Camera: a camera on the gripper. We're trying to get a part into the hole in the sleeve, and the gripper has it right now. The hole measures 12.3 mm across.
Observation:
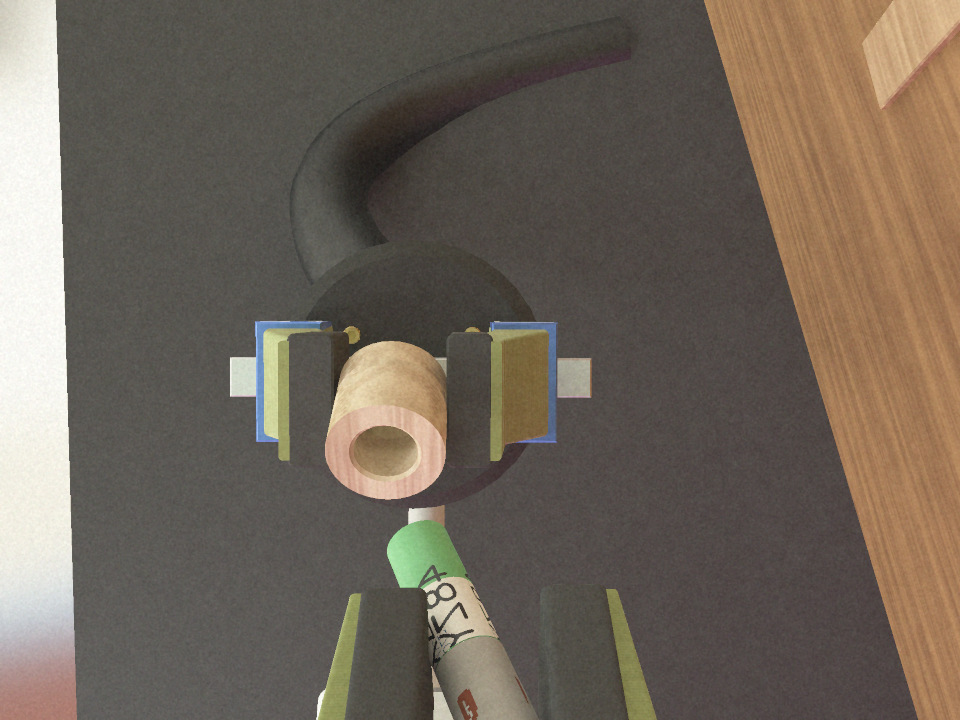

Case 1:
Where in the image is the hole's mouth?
(385, 453)
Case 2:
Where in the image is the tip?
(416, 542)
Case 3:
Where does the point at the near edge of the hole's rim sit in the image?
(387, 428)
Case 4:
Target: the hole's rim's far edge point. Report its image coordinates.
(383, 478)
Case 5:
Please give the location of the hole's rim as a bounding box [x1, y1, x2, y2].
[352, 428, 417, 478]
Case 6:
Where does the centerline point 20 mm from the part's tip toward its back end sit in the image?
(458, 635)
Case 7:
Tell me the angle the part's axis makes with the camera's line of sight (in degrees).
48
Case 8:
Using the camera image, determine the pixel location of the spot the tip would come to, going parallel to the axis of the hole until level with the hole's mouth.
(422, 453)
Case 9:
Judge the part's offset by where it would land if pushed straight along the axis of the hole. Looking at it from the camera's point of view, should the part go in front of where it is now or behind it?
behind
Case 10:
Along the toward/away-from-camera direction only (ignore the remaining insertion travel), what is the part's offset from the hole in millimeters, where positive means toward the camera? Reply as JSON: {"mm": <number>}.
{"mm": 0.9}
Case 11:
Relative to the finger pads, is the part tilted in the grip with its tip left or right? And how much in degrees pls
21° left
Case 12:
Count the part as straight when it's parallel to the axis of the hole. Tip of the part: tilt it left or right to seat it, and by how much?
Right by 21°
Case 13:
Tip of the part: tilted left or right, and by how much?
Left by 21°
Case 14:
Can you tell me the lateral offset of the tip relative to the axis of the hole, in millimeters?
7.1
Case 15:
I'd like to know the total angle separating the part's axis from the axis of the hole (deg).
21
